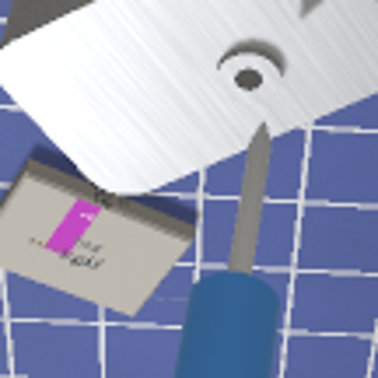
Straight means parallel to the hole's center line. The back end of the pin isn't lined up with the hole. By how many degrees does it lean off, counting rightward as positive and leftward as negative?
-5°
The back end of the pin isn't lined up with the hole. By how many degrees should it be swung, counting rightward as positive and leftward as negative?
+5°
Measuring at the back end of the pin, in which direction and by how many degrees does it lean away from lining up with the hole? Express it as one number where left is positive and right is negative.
+5°
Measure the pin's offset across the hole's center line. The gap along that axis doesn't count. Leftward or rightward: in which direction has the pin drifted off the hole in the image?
Rightward
